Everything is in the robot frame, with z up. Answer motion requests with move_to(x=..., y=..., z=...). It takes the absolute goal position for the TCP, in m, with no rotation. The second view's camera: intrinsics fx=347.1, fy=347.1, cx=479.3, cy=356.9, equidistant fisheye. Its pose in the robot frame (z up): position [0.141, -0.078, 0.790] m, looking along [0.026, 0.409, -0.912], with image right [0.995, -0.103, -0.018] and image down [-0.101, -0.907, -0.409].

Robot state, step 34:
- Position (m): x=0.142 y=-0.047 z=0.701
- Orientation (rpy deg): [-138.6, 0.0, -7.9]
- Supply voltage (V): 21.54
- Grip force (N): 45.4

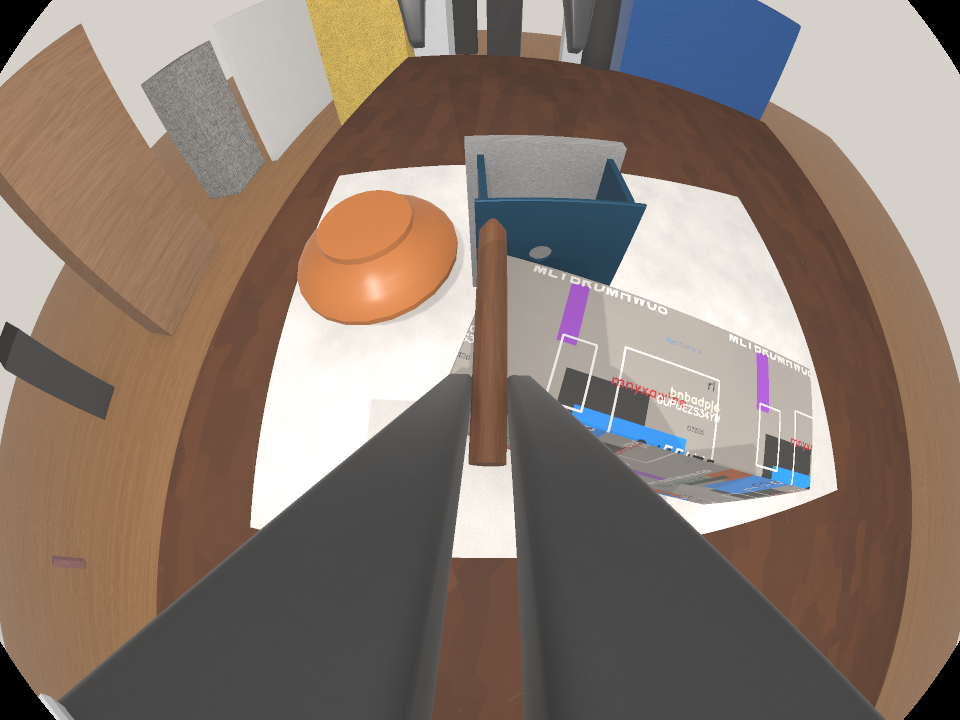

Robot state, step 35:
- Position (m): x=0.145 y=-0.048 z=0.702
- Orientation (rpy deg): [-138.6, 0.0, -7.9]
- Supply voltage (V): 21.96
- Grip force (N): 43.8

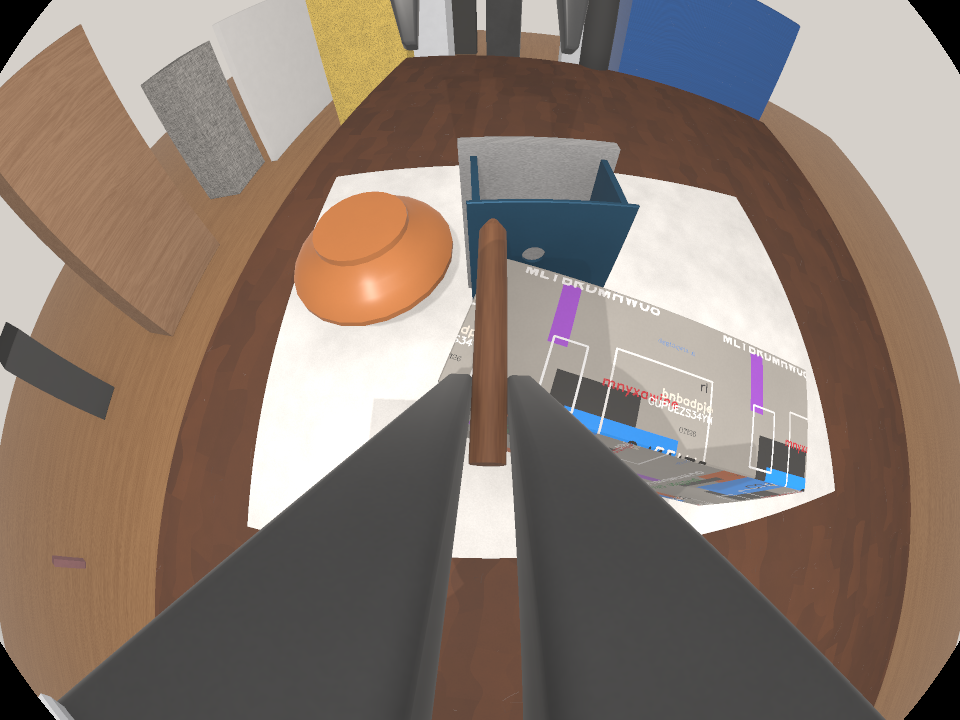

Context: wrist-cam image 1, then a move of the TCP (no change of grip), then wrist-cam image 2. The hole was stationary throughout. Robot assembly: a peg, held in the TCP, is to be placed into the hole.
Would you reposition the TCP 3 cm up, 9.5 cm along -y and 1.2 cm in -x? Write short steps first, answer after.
Now at x=0.145 y=-0.048 z=0.702
Move by x=-0.012 y=-0.095 z=0.030
x: 0.145 - 0.012 = 0.133
y: -0.048 - 0.095 = -0.143
z: 0.702 + 0.030 = 0.732
=> move_to(x=0.133, y=-0.143, z=0.732)

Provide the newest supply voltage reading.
21.96 V
